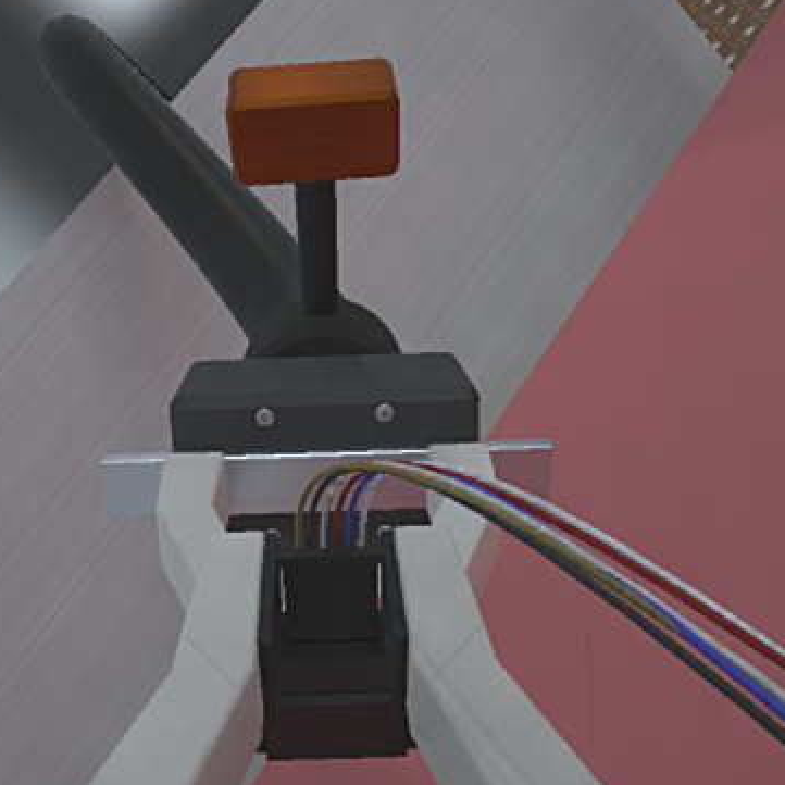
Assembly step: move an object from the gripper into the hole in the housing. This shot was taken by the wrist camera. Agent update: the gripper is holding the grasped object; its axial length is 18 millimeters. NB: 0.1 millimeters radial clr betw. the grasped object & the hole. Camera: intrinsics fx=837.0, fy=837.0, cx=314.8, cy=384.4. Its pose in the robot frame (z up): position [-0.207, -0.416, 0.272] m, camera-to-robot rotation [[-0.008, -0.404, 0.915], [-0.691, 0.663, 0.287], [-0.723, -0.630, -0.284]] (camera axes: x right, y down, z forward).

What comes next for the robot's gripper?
It's lined up and straight, so push it straight in.

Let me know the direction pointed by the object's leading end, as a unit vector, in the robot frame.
[0.08, 0.69, -0.72]

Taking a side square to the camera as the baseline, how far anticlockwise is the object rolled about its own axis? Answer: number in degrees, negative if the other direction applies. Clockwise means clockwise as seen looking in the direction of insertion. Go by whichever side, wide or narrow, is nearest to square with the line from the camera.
0.0

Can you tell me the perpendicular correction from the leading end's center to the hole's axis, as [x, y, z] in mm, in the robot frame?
[0.0, 0.0, 0.0]
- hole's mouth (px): (332, 632)
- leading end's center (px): (332, 631)
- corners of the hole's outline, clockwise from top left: (287, 623), (377, 620), (379, 641), (286, 644)
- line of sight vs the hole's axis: 45.3°
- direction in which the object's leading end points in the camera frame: [0.04, 0.88, 0.47]
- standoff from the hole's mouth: 0.1 mm
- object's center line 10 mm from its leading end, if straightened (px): (330, 585)
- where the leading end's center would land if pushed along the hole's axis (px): (332, 632)
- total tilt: 0.0°
